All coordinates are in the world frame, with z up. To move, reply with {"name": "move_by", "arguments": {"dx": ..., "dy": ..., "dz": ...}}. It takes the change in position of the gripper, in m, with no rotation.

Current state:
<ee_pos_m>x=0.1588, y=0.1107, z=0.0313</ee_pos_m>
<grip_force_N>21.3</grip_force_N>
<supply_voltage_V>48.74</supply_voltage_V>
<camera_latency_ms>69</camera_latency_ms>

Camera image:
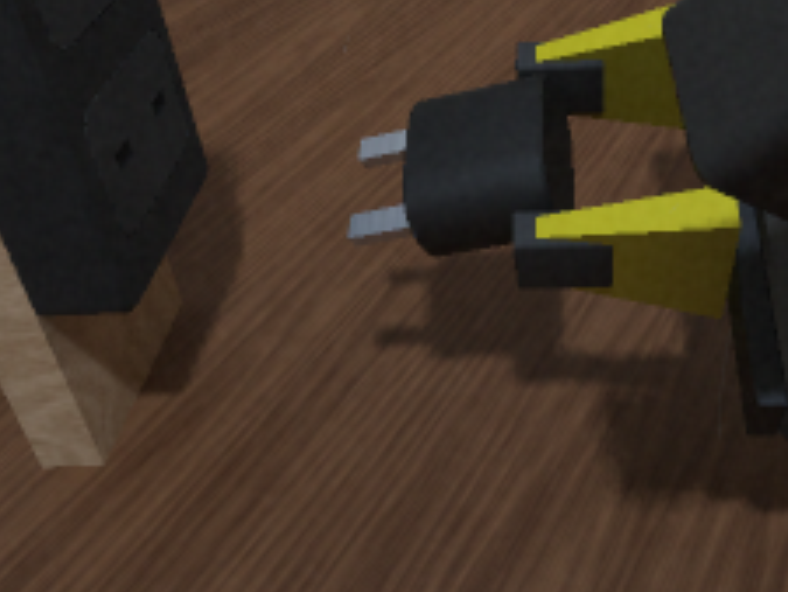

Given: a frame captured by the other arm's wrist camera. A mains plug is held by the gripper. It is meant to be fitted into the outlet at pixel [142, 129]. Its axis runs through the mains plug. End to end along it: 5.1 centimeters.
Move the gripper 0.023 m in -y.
{"name": "move_by", "arguments": {"dx": 0.0000, "dy": -0.0230, "dz": 0.0000}}
